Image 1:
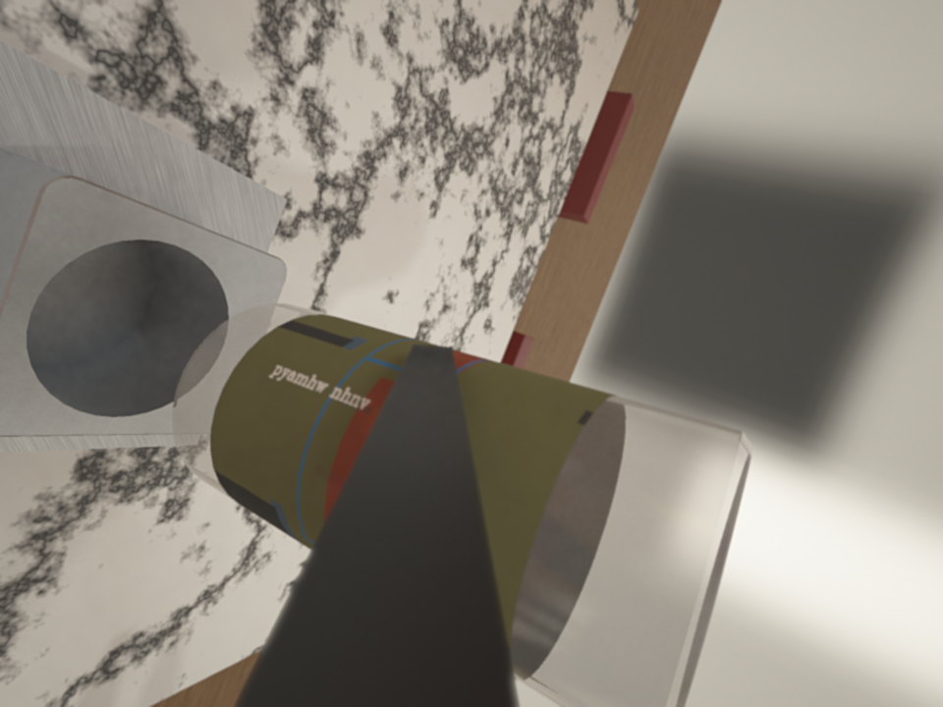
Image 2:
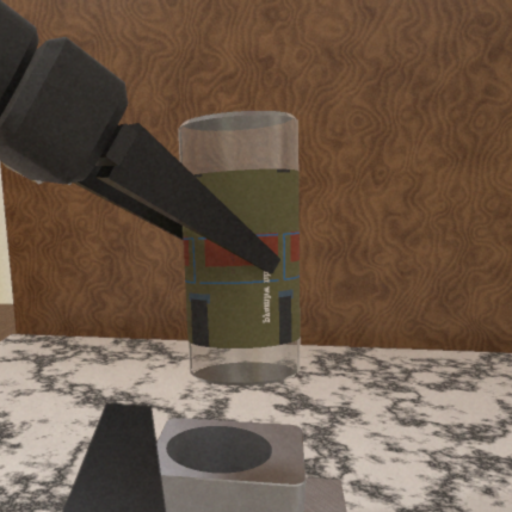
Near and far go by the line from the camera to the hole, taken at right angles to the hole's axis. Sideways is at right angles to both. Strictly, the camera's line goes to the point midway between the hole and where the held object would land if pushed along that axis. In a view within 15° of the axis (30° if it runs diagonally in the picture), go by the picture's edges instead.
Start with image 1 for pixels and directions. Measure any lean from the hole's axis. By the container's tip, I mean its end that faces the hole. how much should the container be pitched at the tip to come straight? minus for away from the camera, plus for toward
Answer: +5.1°

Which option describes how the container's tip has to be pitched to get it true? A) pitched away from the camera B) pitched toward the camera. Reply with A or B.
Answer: B

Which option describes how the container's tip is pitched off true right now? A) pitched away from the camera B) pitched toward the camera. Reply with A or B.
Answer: A

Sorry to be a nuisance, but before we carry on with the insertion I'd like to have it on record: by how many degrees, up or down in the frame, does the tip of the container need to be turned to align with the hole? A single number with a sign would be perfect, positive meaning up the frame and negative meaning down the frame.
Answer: +4.2°

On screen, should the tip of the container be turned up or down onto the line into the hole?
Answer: up

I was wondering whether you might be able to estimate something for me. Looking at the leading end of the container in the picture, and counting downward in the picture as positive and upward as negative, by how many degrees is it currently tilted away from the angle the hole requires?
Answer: +4.2°

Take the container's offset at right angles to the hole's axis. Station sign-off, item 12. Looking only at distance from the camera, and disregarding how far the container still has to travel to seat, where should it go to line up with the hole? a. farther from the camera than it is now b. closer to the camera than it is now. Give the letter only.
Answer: b

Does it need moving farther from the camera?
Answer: No.
